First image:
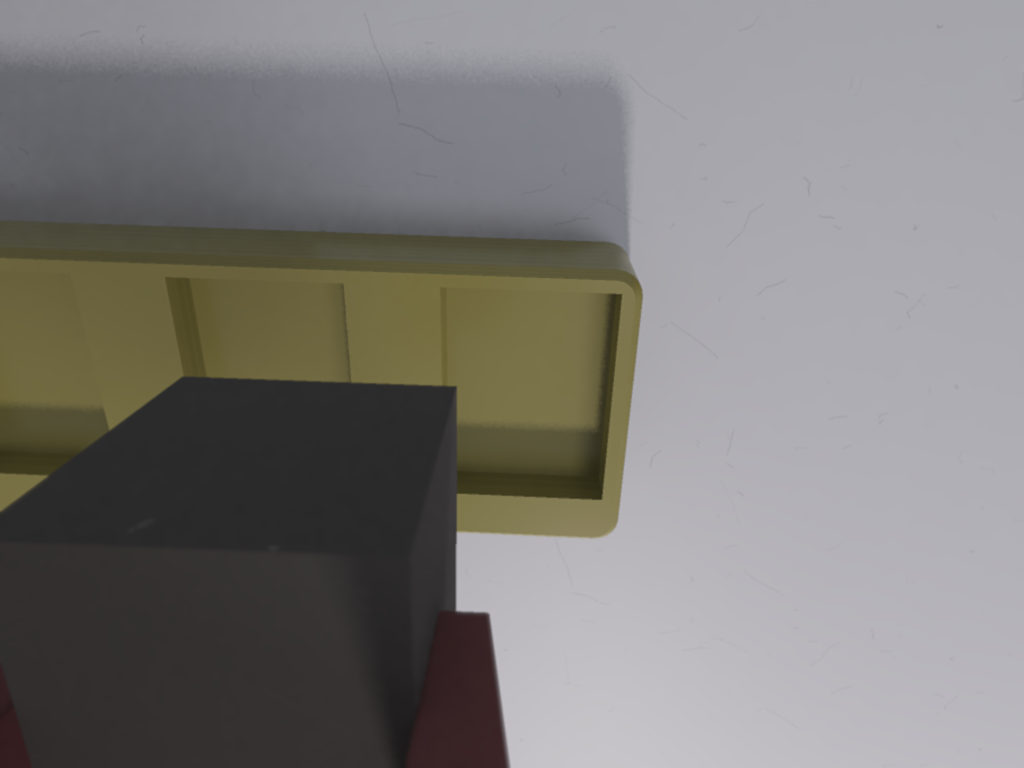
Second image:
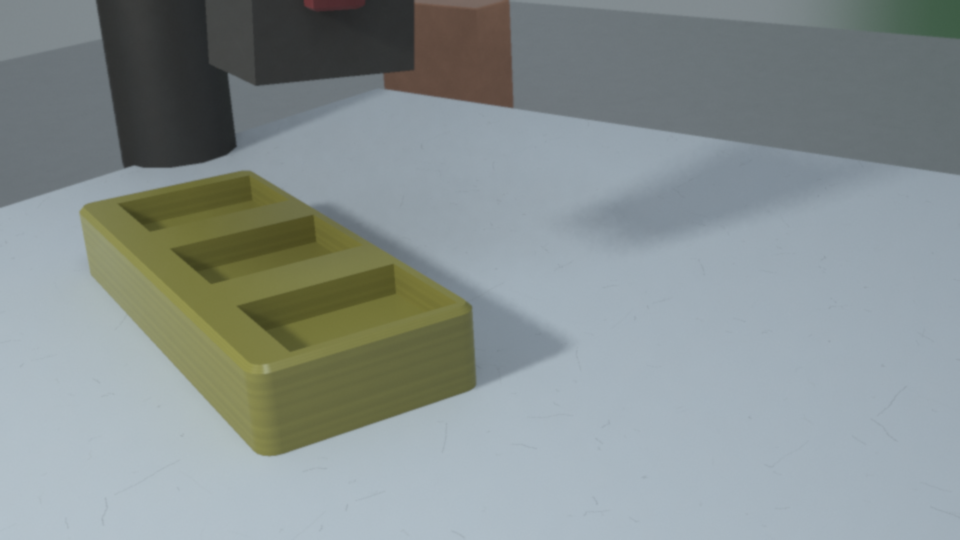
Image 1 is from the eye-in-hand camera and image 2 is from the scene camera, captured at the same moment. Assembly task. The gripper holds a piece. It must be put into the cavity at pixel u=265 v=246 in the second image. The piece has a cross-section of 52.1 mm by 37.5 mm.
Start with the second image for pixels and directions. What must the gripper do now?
Swing the piece's rear end 4 degrees to the left, pivoting on its leading end. Move the piece 21.3 mm to the left and 29.2 mm further from the camera. Then guide it straight in.
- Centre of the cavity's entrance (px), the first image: [268, 390]
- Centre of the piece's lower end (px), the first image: [331, 543]
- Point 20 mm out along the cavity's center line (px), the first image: [236, 429]
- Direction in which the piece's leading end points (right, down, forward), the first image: [0.02, -0.36, 0.93]
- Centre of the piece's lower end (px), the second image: [311, 67]
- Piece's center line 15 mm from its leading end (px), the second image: [309, 18]
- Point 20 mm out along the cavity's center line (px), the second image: [259, 192]
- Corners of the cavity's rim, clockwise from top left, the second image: [169, 248], [313, 214], [363, 245], [211, 284]
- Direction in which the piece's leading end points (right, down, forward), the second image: [-0.02, 0.94, 0.35]
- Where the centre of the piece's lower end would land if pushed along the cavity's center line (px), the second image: [332, 270]
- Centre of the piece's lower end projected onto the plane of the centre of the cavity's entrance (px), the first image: [409, 362]
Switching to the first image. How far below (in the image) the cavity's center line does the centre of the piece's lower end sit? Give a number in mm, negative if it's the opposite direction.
-7.9
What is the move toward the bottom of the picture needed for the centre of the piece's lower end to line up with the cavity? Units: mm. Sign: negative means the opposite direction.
7.9
